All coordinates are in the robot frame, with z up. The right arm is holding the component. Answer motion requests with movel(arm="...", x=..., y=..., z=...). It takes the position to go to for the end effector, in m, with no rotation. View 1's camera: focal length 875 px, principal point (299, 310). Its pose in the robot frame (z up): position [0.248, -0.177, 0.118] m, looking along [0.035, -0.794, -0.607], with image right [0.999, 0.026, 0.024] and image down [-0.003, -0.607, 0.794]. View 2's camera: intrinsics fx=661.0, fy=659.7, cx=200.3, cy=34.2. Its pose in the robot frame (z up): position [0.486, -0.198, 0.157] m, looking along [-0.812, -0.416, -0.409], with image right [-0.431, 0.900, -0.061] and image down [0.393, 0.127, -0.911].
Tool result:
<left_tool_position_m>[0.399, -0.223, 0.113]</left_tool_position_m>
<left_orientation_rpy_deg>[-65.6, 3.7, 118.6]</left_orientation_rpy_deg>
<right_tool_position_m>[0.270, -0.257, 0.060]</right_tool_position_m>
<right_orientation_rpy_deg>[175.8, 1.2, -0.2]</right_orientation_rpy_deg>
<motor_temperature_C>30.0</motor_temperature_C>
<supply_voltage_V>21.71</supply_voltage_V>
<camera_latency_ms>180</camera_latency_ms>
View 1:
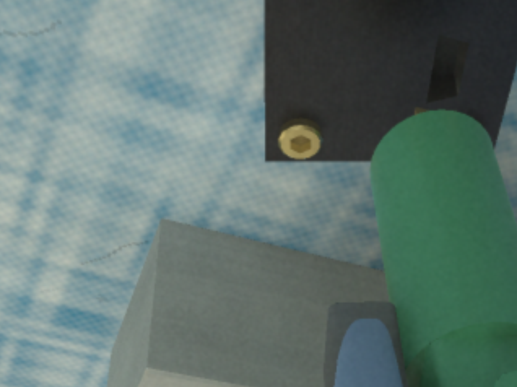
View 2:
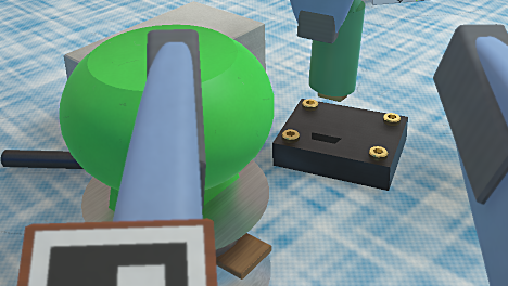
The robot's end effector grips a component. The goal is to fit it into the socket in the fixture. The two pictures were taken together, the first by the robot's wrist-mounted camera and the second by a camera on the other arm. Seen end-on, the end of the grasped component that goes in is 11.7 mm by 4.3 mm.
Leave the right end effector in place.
movel(arm="right", x=0.270, y=-0.257, z=0.060)

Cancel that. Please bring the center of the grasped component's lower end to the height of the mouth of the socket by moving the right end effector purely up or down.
movel(arm="right", x=0.270, y=-0.257, z=0.044)
